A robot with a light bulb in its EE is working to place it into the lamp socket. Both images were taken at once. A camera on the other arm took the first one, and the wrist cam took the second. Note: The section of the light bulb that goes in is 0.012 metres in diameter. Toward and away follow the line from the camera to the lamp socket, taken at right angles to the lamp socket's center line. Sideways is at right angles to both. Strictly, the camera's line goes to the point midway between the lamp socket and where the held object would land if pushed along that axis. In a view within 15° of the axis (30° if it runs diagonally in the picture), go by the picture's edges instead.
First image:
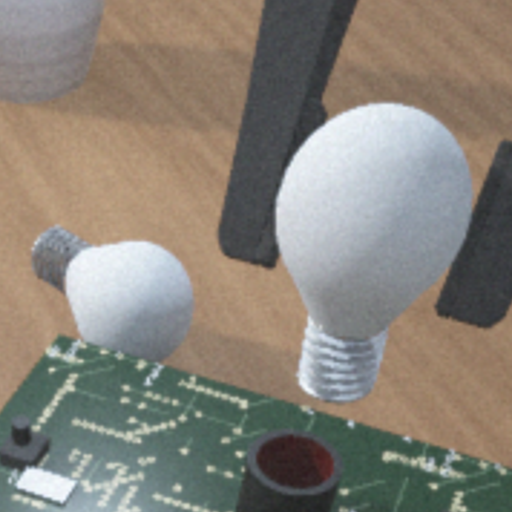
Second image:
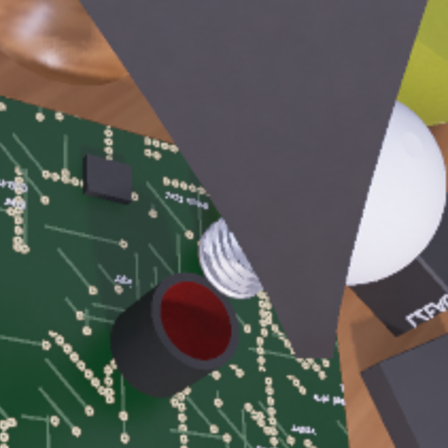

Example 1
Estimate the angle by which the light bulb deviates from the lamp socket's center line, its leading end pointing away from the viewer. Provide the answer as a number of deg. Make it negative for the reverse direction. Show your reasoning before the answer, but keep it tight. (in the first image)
Leading end at (336,381)
30 mm back along its center line: (376,190)
If it were straight, that would be at (388,193)
The difference has a component of 1.6 px away from the viewer
At about 3.98 px/mm, that's 1.6 / 3.98 = 0.4 mm
Its rear end leans asin(0.4 / 30) = 1° that way, so its leading end points toward the viewer
So: -1
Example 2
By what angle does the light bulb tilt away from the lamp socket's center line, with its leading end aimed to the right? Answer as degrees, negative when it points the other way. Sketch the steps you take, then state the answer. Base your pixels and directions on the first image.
Leading end at (336,381)
30 mm back along its center line: (376,190)
If it were straight, that would be at (388,193)
The difference has a component of 12.1 px to the left
At about 7.74 px/mm, that's 12.1 / 7.74 = 1.6 mm
Its rear end leans asin(1.6 / 30) = 3° that way, so its leading end points to the right
So: 3
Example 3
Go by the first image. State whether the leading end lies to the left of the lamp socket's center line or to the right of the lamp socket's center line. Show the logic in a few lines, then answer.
Leading end at (336,381), lamp socket at (295,461)
Gap along the axis ≈ 14.8 mm
Pushed straight in, it lands at (316,453)
Its miss has a component of 18.3 px to the right
Scale that way ≈ 6.04 px/mm
Offset = 18.3 / 6.04 = 3.0 mm
So: Right
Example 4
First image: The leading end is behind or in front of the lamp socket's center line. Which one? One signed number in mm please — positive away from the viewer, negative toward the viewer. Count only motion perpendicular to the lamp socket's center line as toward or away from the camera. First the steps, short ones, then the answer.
The first image: leading end at (336,381), lamp socket at (295,461)
The second image: leading end at (231,261), lamp socket at (196,320)
Let g be the gap along the axis, d the offset away from the first image's camera, and s the offset to the right in the first image
s ≈ 3.0 mm
In the first image it looks 13.1 mm out along the axis: 0.75 g + 0.66 d - 0.01 s = 13.1
In the second image it looks 8.9 mm out along the axis: 0.65 g - 0.65 d + 0.4 s = 8.9
Solving: g = 14.9 mm, d = 3.0 mm
So: 3.0
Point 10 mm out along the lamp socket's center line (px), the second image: (232,295)
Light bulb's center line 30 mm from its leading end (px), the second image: (363,176)
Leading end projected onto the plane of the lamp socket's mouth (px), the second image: (177,300)
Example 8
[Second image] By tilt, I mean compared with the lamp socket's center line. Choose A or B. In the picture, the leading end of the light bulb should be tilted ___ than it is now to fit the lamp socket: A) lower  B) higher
A
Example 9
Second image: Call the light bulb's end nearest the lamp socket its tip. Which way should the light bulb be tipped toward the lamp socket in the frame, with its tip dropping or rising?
dropping
